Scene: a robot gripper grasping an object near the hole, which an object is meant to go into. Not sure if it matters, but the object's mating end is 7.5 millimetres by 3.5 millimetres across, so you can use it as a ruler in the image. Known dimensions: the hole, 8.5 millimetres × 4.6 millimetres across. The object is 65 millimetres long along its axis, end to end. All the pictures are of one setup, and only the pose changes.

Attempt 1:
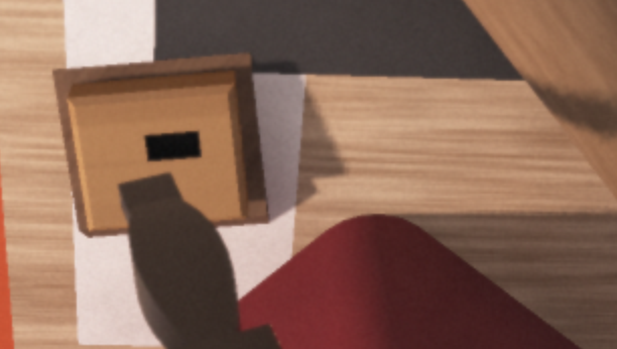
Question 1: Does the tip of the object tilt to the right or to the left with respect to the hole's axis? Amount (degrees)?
18 deg left

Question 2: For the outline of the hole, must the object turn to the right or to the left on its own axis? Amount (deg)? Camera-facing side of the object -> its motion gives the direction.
1 deg left

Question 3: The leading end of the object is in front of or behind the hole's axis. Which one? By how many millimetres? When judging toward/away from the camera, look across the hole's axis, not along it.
7 mm in front

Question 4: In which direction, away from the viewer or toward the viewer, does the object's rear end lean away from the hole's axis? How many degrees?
1 deg away

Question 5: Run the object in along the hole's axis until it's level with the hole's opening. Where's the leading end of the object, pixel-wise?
[159, 104]

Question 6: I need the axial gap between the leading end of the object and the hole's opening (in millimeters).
27

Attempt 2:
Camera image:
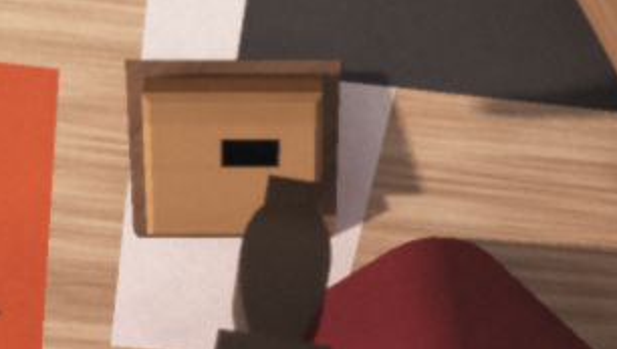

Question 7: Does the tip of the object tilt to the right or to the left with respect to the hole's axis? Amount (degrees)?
5 deg right

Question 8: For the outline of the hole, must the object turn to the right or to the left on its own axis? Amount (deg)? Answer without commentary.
7 deg left

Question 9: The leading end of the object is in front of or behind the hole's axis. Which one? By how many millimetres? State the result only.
1 mm in front

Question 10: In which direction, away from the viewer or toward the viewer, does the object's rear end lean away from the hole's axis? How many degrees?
0 deg

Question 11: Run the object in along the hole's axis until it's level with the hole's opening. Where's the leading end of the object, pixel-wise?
[291, 147]

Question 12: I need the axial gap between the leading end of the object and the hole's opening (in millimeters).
12

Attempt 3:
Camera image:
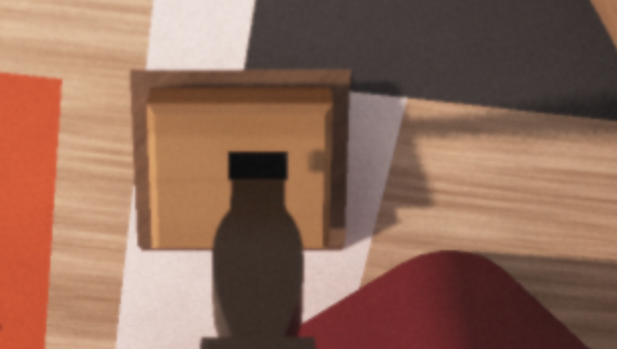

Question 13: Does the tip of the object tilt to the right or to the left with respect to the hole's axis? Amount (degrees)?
0 deg

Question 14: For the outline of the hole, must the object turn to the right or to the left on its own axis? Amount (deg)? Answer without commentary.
0 deg

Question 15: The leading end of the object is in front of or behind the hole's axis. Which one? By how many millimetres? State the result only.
0 mm

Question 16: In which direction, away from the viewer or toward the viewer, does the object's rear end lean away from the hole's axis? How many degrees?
0 deg

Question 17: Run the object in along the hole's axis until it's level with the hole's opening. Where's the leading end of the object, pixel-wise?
[257, 165]

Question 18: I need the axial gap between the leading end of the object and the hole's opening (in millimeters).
7

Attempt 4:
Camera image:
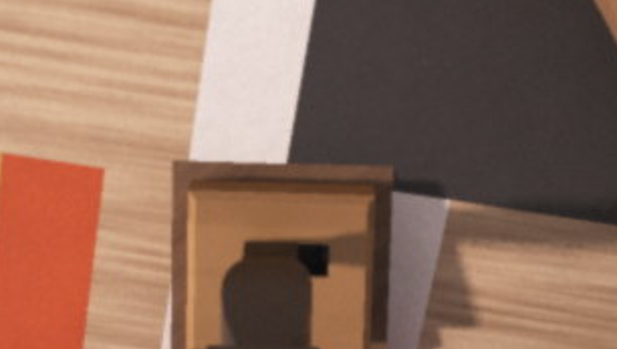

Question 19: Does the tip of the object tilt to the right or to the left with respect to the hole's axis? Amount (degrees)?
0 deg

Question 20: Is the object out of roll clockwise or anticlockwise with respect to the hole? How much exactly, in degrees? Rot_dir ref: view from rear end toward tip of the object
1 deg anticlockwise

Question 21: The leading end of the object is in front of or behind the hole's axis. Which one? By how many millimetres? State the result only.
1 mm in front

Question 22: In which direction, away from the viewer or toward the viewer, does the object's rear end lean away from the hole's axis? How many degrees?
1 deg away

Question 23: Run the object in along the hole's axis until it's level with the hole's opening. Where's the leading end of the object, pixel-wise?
[270, 252]

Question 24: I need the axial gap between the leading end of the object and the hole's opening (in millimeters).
0

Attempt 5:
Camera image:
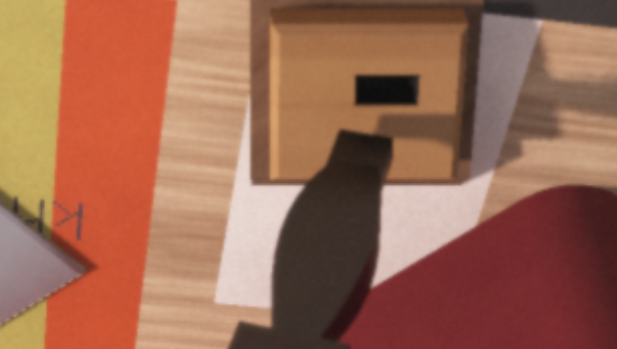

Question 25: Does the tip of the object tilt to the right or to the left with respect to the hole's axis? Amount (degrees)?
19 deg right

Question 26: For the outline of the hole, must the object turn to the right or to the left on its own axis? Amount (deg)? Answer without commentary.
0 deg

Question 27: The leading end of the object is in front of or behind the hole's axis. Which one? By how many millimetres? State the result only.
5 mm behind

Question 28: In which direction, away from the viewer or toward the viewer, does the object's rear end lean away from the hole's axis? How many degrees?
8 deg away

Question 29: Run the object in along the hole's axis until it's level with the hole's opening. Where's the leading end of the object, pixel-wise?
[364, 127]

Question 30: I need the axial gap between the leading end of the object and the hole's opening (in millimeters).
4

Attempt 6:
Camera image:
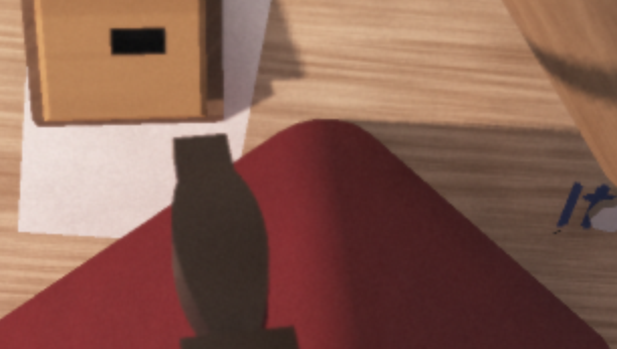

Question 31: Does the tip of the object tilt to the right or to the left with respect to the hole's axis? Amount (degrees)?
6 deg left

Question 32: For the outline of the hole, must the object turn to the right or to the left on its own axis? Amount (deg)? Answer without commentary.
0 deg

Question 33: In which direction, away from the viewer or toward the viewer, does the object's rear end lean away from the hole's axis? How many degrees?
7 deg away

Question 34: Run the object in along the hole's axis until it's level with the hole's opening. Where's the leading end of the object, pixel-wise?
[197, 42]

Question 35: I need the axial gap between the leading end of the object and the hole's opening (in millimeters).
30

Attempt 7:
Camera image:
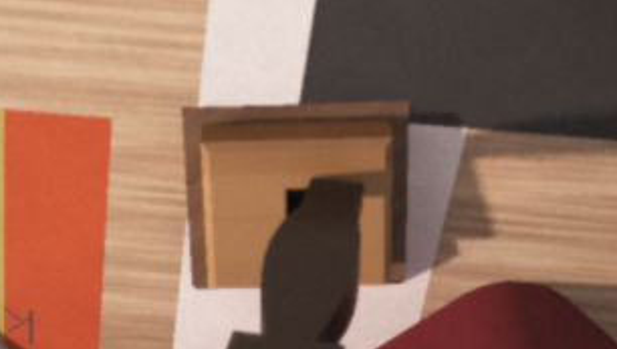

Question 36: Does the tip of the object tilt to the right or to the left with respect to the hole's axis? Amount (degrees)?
12 deg right

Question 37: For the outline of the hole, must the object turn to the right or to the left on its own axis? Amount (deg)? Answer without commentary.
2 deg left

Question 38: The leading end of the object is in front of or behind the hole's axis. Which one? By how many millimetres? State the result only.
2 mm in front

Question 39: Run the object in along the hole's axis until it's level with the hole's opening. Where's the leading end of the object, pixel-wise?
[336, 187]

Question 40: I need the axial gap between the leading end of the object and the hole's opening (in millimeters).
1

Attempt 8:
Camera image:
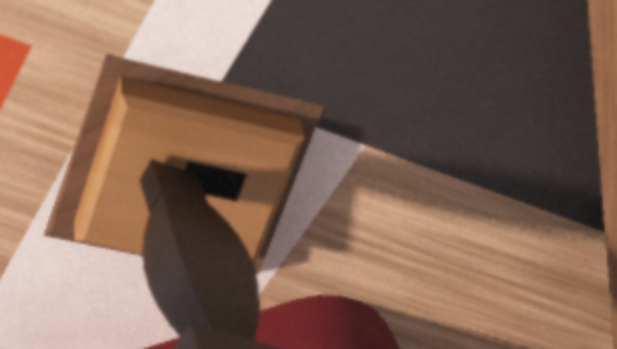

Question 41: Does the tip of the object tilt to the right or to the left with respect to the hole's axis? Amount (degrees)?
7 deg left

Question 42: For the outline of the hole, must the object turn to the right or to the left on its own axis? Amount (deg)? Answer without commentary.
11 deg left

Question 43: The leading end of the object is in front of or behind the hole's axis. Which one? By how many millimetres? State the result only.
3 mm in front

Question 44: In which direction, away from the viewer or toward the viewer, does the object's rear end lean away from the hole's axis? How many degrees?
3 deg away

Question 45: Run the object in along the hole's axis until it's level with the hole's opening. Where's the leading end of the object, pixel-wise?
[168, 171]

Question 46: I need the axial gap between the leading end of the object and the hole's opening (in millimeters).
1
